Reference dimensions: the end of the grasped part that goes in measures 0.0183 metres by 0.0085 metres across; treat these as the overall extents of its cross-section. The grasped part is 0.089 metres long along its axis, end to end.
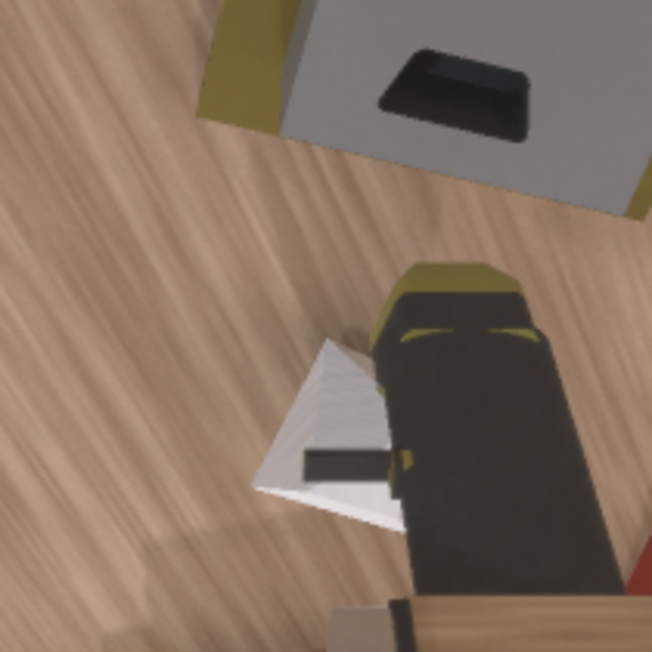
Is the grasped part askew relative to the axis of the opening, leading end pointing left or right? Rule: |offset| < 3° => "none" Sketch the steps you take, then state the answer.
Leading end at [448, 282]
50 mm back along its center line: [516, 576]
If it were straight, that would be at [479, 588]
The difference has a component of 38.0 px right
At about 11.34 px/mm, that's 38.0 / 11.34 = 3.4 mm
Its tail end leans asin(3.4 / 50) = 4° that way, so its leading end points left
Answer: left
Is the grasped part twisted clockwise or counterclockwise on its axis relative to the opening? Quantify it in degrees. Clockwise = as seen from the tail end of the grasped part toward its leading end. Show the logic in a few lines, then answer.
Across its leading end, its midline runs from [397, 282] to [499, 282]
Matched to the opening, that would run from [399, 273] to [496, 292]
So it's rolled about 13° counterclockwise
Answer: counterclockwise, 13°
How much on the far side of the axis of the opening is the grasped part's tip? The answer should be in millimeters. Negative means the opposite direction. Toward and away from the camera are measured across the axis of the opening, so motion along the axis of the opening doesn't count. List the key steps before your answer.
Leading end at [448, 282], opening at [462, 94]
Gap along the axis ≈ 21.1 mm
Pushed straight in, it lands at [438, 188]
Its miss has a component of 88.8 px away from the camera
Scale that way ≈ 7.5 px/mm
Offset = 88.8 / 7.5 = 11.8 mm
Answer: +11.8
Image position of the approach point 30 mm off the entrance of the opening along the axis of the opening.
[480, 228]
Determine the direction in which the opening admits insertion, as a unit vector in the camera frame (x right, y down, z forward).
[0.06, -0.67, 0.74]
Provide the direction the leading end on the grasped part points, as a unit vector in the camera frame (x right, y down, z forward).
[0.00, -0.65, 0.76]
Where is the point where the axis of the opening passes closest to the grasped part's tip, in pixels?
[474, 185]
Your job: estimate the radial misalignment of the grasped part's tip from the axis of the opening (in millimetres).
12.5 mm
